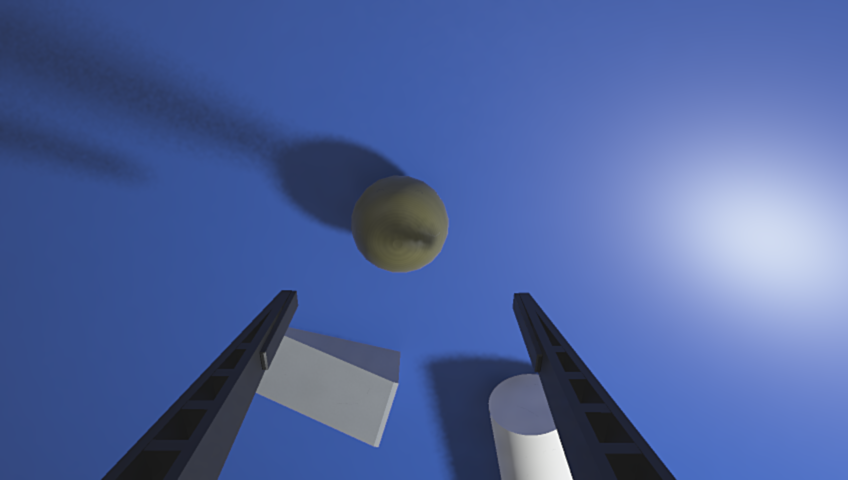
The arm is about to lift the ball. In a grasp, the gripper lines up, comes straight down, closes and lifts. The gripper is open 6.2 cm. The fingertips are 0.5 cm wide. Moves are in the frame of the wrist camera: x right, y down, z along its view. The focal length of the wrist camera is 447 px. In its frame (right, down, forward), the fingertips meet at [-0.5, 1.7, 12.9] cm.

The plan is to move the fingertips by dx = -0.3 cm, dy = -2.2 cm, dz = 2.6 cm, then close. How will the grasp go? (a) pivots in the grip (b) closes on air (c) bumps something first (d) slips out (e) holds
e
